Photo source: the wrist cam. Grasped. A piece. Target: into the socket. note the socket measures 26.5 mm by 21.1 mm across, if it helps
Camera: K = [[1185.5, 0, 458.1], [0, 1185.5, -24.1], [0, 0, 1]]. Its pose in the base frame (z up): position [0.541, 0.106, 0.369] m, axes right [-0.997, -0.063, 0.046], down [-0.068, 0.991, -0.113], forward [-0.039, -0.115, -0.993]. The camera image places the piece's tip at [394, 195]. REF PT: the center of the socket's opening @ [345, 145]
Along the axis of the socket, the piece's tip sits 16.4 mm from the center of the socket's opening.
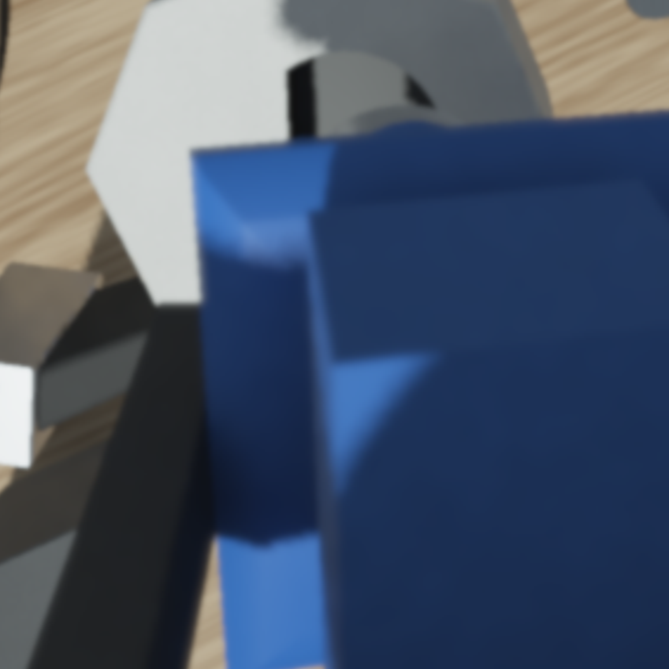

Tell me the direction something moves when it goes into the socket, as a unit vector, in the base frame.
[-0.02, -0.35, -0.94]

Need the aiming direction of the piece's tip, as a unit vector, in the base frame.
[0.19, -0.41, -0.89]

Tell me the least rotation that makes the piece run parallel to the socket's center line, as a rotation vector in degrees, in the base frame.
[4, 11, -4]

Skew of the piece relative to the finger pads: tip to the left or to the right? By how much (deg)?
11.6° left

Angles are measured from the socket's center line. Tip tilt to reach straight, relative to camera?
2.6° away from the camera.

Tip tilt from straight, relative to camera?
2.6° toward the camera.

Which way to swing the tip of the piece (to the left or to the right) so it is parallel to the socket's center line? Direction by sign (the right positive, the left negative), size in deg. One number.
12.3

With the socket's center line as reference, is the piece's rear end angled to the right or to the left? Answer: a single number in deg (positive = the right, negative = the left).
12.3
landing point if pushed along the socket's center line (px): [400, 144]
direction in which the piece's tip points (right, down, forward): [-0.20, -0.31, 0.93]
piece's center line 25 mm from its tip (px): [431, 315]

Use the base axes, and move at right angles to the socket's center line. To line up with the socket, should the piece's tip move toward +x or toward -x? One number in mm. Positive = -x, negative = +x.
-7

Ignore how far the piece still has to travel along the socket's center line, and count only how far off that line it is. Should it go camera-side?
No.

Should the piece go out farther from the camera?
Yes
